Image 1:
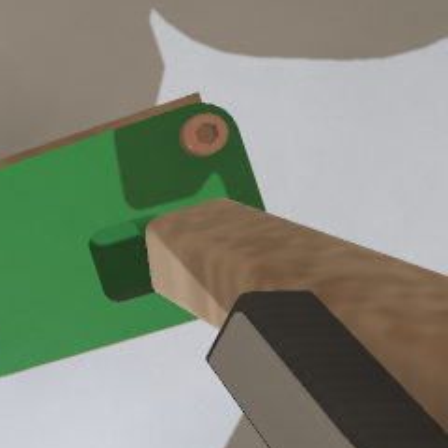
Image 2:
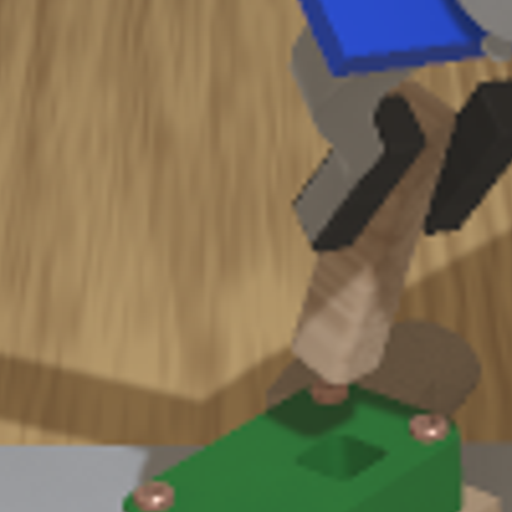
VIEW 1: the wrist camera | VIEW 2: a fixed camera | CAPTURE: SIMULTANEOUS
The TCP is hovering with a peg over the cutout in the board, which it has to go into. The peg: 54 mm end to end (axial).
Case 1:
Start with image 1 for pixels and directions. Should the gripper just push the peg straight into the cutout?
No. Tilt the peg's back end 20° up in the image and 8° towards the camera, pivoting on its tip. Move the peg 1.1 mm down in the image and 1.0 mm towards the camera. Then guide it straight in.
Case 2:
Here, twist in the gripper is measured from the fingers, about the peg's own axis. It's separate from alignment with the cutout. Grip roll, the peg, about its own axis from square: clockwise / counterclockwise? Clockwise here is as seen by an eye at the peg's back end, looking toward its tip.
Counterclockwise
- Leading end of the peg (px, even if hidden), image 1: [189, 245]
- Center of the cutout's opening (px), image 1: [135, 258]
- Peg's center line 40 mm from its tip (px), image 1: [434, 361]
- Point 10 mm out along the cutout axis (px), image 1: [159, 256]
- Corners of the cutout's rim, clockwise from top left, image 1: [84, 234], [162, 209], [186, 282], [108, 306]
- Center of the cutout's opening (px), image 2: [340, 456]
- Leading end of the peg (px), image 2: [333, 358]
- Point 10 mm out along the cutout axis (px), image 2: [336, 404]
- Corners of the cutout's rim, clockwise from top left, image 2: [288, 461], [336, 431], [392, 452], [343, 483]
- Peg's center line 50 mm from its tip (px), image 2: [405, 123]
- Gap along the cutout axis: 18.0 mm
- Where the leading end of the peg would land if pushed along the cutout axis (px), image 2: [341, 452]
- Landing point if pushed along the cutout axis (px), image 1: [141, 250]
